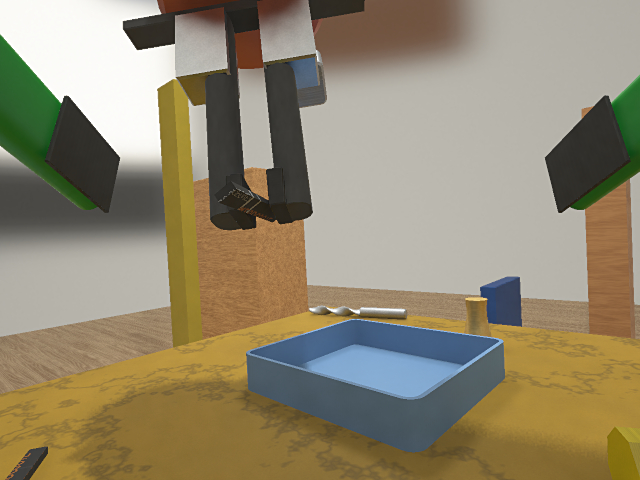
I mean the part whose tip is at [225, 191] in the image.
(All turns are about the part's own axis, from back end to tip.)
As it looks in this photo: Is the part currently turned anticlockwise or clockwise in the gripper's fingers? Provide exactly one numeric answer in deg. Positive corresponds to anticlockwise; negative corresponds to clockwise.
27.6
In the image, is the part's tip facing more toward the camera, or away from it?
toward
